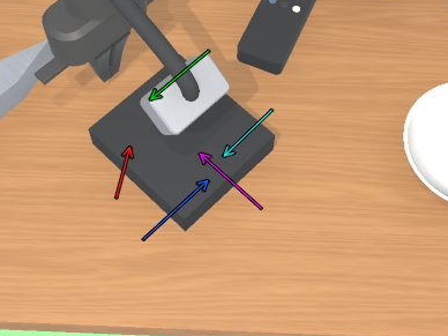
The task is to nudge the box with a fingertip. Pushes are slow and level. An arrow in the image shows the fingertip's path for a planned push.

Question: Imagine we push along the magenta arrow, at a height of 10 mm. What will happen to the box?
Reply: It slides along with almost no turn.
